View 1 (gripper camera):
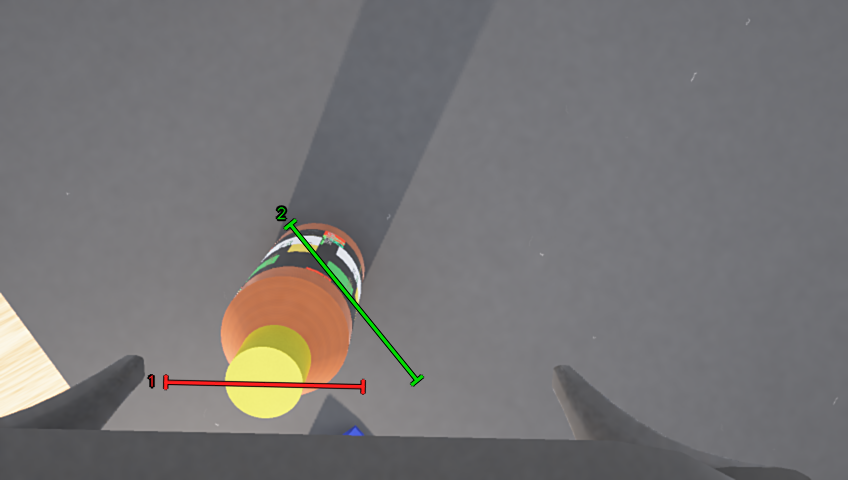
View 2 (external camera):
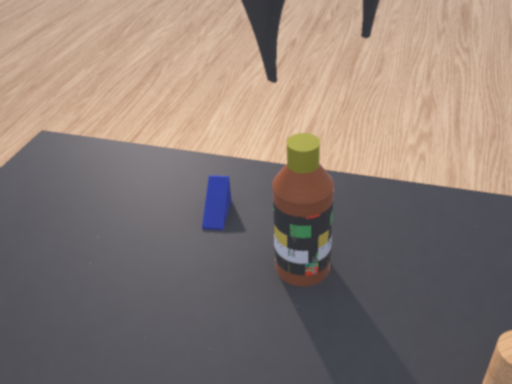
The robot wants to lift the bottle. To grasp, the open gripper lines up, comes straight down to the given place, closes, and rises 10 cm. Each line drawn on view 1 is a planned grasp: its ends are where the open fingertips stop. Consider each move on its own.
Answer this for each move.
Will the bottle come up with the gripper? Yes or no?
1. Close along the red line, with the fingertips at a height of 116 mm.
No
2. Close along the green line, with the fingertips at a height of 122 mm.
No
